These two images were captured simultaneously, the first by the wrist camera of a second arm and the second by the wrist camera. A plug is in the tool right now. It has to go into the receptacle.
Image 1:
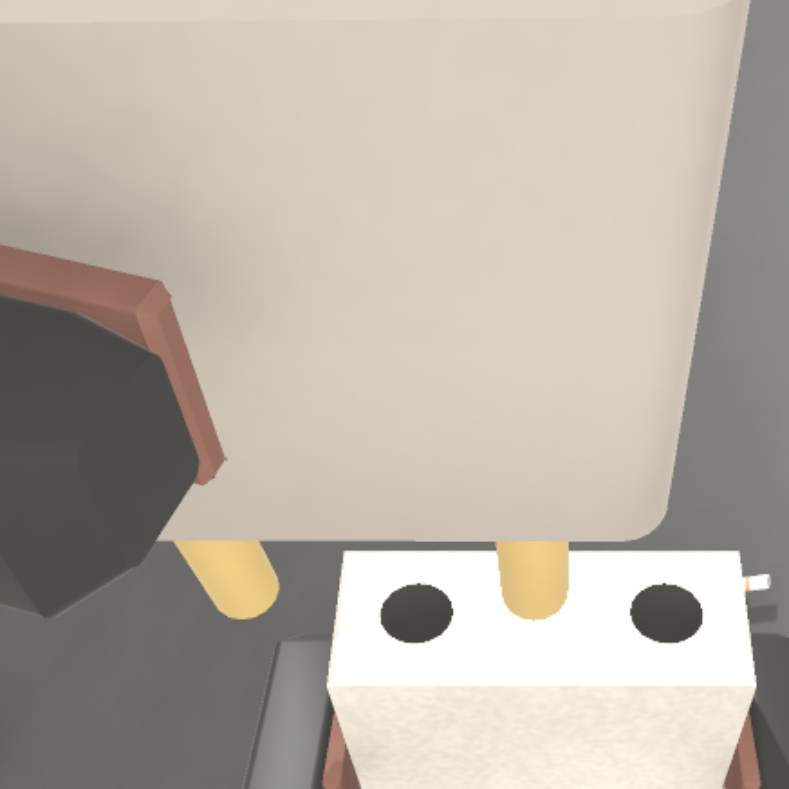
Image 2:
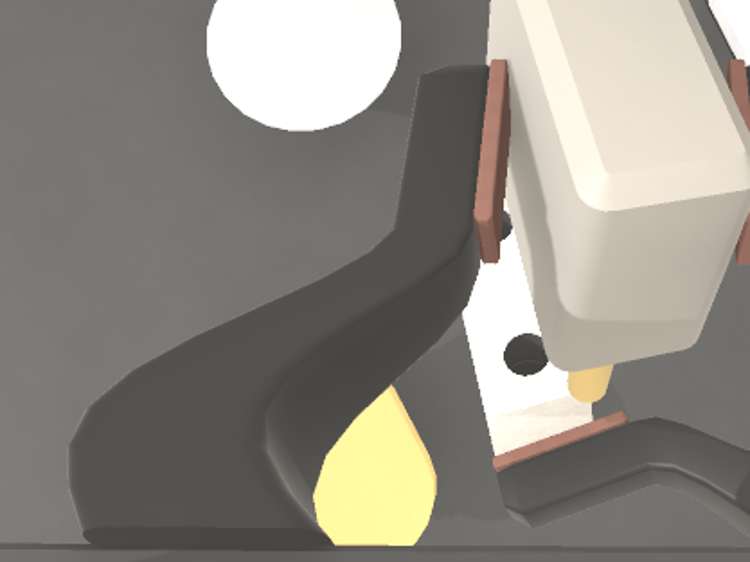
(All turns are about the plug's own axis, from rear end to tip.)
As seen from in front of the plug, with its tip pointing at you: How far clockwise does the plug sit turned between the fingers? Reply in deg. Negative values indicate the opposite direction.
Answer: 16

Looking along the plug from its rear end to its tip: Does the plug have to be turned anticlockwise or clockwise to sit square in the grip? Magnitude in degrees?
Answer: Clockwise, 16 degrees
